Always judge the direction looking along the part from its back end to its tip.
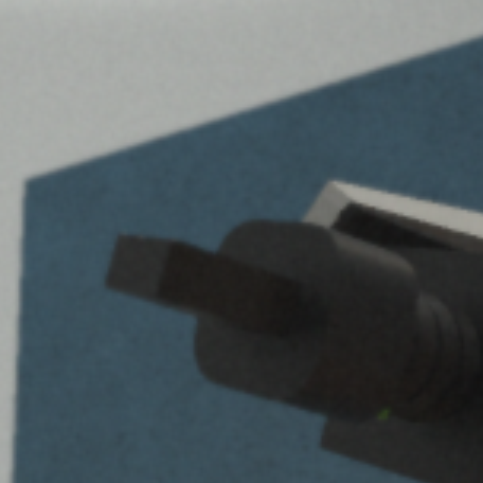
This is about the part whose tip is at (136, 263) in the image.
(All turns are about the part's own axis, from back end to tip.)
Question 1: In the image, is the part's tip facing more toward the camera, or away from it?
toward
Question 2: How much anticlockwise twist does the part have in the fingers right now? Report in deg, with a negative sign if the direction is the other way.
-27
